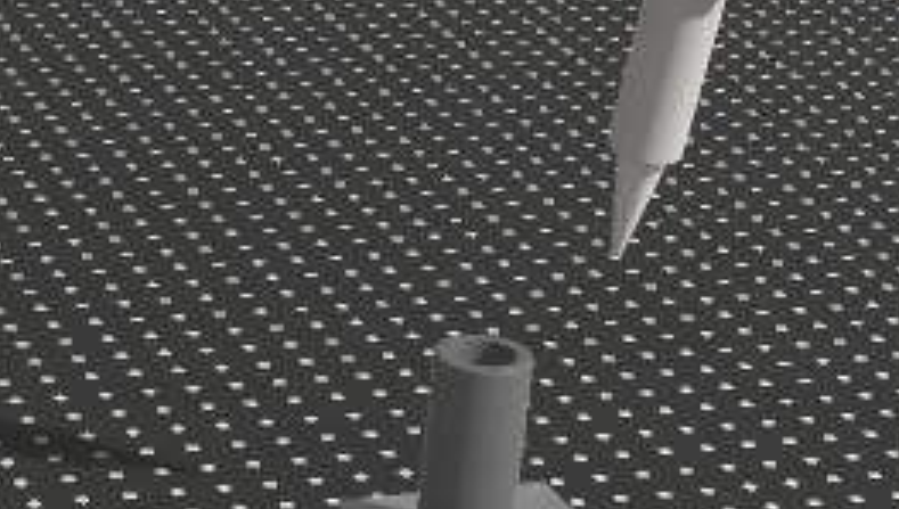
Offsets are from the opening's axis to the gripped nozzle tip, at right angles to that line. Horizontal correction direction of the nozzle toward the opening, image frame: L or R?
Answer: L

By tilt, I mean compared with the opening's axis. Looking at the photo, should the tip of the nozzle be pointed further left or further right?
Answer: It should be pointed further right.

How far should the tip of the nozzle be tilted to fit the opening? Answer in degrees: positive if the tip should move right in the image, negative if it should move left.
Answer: +6°

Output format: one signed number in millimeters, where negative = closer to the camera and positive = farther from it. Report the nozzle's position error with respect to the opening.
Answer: 28.9

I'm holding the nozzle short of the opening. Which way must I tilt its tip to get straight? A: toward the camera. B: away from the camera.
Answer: A
